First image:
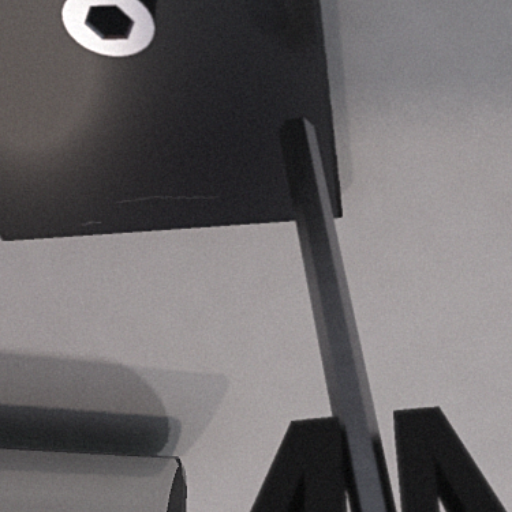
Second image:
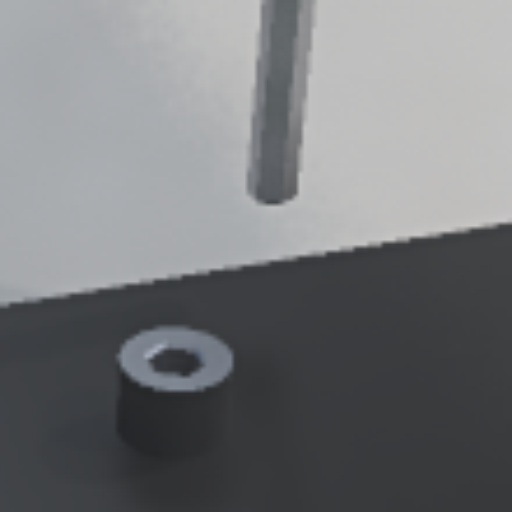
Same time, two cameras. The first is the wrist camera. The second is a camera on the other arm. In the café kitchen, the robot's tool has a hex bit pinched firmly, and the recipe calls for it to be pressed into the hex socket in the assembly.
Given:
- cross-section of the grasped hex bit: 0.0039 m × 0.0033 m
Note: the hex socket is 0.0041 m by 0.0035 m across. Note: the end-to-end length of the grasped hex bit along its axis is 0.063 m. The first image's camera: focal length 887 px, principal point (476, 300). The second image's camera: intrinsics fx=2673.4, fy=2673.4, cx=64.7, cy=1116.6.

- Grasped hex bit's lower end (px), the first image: (295, 127)
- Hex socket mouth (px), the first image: (109, 22)
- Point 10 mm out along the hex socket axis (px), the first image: (99, 95)
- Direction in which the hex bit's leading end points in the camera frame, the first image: [-0.25, -0.84, 0.48]
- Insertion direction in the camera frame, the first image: [-0.14, -0.83, 0.54]
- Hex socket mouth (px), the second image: (176, 359)
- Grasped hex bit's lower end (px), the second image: (271, 197)
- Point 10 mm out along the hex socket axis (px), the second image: (184, 230)
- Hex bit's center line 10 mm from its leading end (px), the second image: (283, 62)
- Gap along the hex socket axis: 1.8 mm
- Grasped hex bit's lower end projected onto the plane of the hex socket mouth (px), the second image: (269, 218)
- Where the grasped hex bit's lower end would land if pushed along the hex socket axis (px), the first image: (295, 115)
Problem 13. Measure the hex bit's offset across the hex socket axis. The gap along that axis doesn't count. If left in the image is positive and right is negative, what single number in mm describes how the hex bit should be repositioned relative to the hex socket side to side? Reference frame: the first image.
+18.6 mm
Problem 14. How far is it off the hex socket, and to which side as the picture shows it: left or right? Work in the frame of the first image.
18.6 mm to the right
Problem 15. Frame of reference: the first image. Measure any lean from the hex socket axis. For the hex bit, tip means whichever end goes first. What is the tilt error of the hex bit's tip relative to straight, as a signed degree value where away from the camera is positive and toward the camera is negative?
-2°
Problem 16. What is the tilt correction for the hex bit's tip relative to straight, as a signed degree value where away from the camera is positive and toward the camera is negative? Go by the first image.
+2°
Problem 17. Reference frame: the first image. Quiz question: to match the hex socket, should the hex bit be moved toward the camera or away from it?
Toward it
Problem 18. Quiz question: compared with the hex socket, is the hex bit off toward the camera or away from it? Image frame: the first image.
Away from it
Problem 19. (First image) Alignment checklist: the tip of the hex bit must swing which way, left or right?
right
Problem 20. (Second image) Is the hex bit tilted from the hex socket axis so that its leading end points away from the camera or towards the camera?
Towards
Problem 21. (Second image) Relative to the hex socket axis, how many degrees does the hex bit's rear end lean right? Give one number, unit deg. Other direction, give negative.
0
